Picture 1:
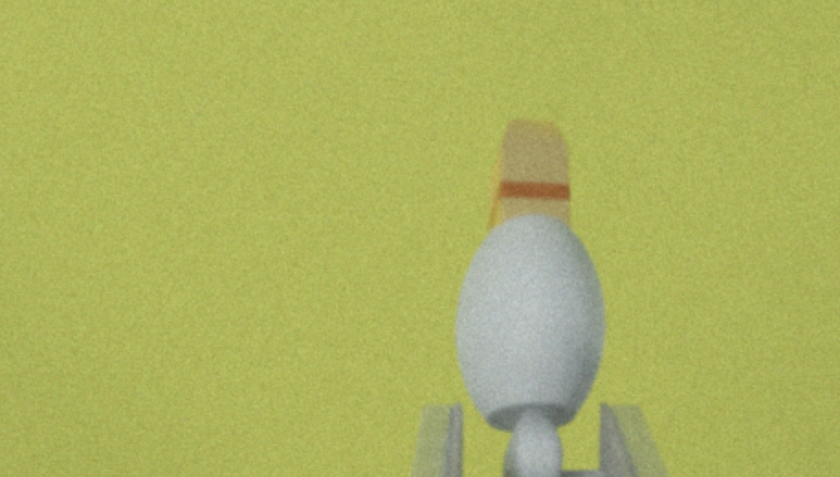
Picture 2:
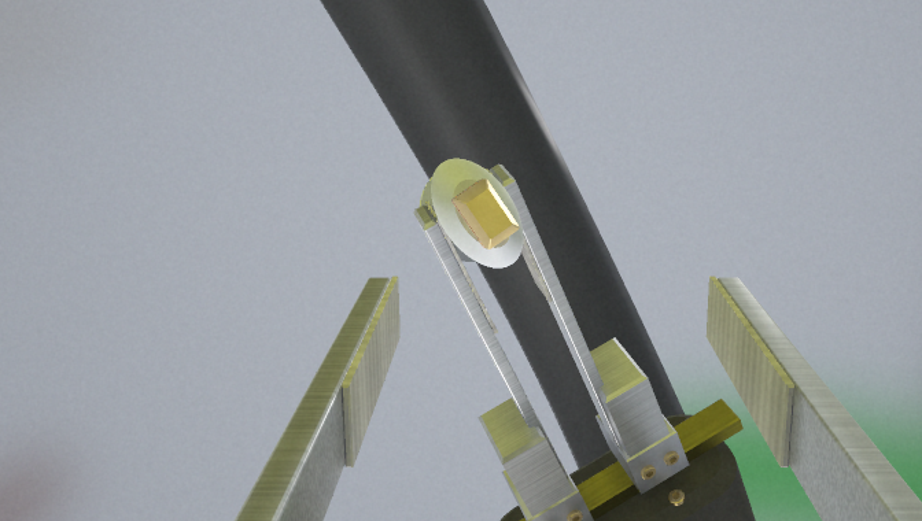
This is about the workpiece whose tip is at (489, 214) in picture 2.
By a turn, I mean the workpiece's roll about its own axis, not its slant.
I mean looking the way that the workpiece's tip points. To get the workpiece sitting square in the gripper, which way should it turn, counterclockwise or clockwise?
counterclockwise
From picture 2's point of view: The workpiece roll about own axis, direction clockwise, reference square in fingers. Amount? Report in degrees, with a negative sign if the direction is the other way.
-6
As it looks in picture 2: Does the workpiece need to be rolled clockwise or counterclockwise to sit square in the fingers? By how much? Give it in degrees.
6° clockwise
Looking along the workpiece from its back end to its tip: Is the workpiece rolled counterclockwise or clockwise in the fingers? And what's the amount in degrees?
6° clockwise
